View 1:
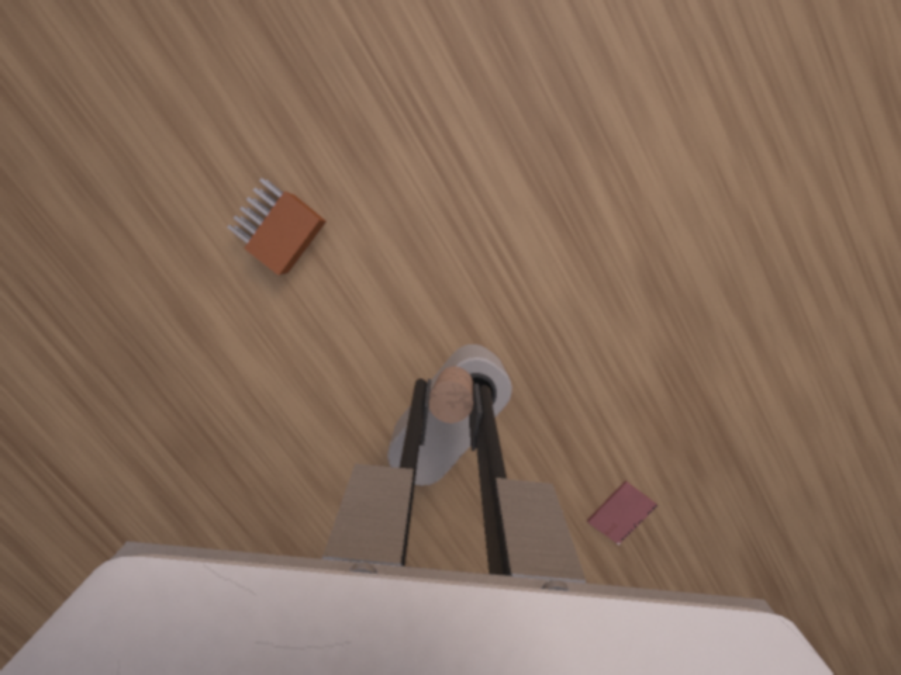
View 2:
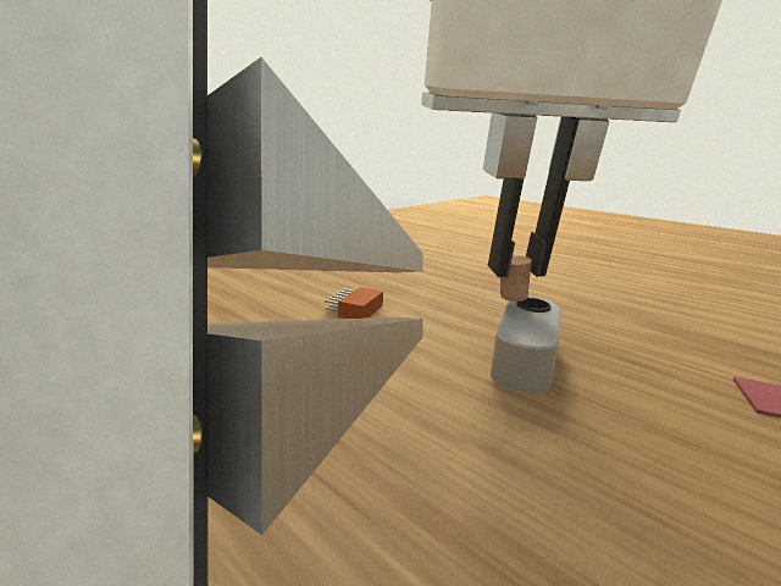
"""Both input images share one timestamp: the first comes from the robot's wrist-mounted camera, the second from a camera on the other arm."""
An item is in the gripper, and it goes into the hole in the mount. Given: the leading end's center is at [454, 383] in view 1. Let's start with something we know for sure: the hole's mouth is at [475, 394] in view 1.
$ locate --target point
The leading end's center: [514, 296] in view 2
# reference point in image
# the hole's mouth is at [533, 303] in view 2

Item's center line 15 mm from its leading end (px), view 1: [451, 395]
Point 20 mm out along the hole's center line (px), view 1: [480, 413]
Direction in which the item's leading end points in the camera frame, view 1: [0.08, -0.22, 0.97]
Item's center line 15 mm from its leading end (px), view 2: [515, 271]
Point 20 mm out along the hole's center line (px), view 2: [539, 270]
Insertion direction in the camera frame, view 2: [-0.04, 0.94, 0.35]
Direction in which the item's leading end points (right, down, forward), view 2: [0.06, 0.93, 0.37]
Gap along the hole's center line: 2.6 mm
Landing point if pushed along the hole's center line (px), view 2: [513, 300]
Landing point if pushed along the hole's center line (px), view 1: [454, 381]
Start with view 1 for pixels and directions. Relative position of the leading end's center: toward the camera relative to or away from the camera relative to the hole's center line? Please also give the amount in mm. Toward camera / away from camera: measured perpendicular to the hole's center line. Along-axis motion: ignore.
7.7 mm toward
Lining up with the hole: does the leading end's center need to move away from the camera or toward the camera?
Away
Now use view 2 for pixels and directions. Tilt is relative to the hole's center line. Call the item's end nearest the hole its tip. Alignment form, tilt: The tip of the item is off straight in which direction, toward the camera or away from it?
The tip is off straight by 3.0° away from the camera.
